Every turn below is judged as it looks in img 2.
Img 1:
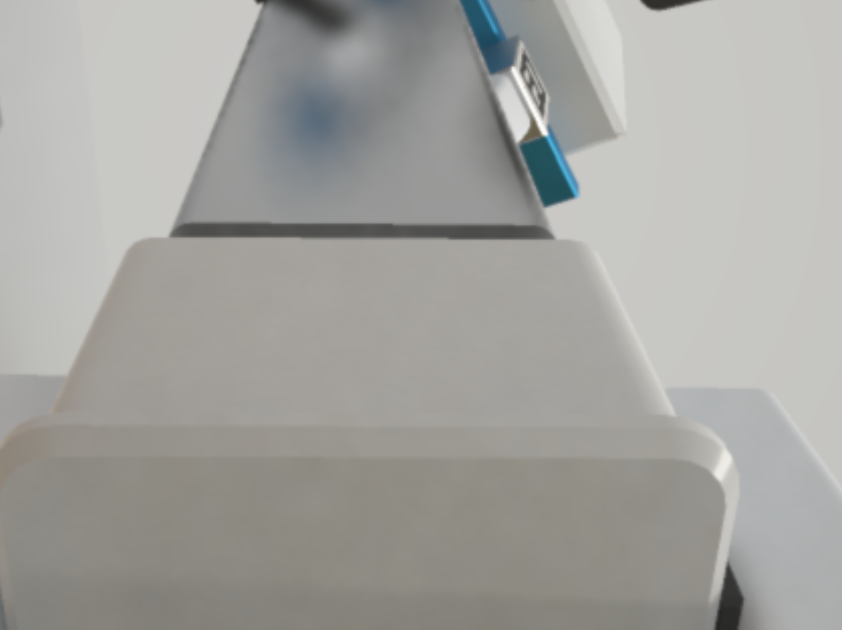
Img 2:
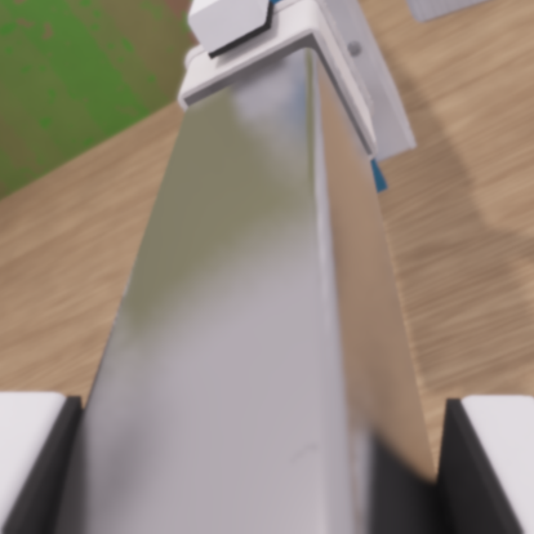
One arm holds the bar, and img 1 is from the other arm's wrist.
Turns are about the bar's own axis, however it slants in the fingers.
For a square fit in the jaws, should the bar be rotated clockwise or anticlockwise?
Clockwise
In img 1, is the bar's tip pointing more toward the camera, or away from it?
Toward
